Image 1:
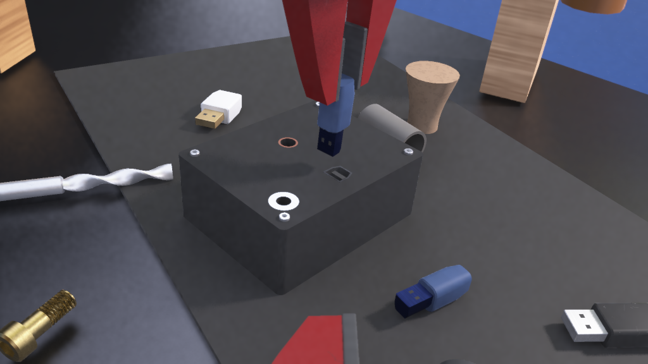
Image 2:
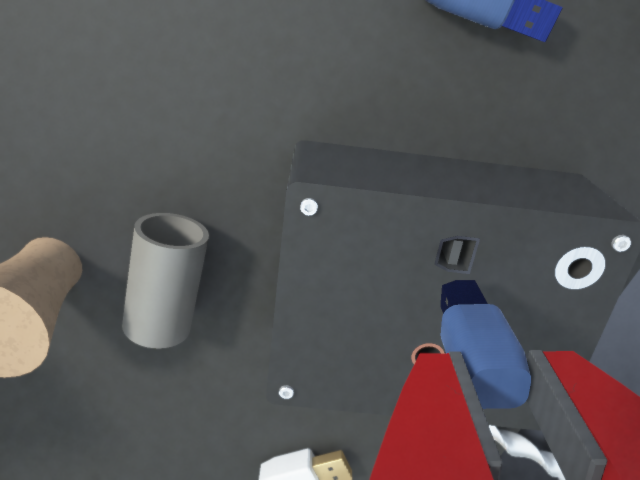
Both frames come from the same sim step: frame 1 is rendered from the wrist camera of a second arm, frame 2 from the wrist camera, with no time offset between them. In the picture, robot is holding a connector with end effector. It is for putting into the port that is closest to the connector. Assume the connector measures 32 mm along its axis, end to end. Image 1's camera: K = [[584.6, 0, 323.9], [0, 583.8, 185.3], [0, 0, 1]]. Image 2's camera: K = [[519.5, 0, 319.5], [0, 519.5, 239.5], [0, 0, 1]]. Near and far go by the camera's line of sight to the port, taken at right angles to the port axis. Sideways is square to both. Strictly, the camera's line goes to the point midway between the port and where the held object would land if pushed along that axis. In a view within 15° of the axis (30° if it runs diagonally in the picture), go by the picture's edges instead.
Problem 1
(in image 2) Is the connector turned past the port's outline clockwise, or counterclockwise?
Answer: counterclockwise
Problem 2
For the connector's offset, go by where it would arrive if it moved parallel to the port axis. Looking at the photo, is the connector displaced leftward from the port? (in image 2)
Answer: Yes
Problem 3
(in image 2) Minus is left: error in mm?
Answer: -4 mm
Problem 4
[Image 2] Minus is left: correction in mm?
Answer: 4 mm
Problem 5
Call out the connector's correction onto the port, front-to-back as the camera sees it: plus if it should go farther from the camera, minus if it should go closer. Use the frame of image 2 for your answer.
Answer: -5 mm
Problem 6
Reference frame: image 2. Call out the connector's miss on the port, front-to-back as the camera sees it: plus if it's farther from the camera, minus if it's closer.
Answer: +5 mm
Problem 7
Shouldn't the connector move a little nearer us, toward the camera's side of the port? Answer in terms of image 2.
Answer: Yes
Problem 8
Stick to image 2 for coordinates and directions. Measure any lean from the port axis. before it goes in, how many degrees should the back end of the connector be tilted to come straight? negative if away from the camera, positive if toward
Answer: -2.1°
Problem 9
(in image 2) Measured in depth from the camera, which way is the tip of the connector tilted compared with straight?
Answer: Away from the camera
